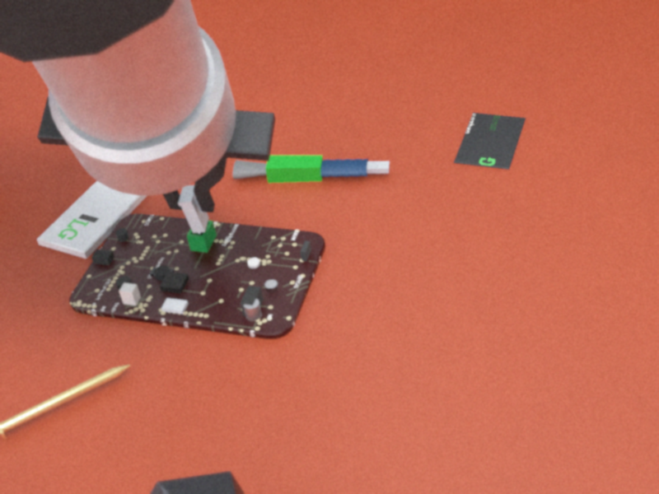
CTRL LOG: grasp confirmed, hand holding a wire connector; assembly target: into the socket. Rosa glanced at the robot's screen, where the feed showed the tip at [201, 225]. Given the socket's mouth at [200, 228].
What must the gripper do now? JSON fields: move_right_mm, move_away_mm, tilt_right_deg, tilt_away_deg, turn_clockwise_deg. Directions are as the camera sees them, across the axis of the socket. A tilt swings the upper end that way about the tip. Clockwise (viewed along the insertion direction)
{"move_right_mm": -0.8, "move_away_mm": 2.1, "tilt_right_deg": 8, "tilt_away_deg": 2, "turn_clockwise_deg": 8}
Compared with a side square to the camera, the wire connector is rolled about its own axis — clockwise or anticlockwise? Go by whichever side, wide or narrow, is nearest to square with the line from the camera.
Clockwise
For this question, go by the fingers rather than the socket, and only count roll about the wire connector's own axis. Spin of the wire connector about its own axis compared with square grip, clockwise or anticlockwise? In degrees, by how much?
Anticlockwise, 1 degree
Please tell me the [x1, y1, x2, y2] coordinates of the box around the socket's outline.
[190, 220, 209, 235]
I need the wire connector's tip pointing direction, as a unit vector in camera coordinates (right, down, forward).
[0.22, 0.68, 0.70]
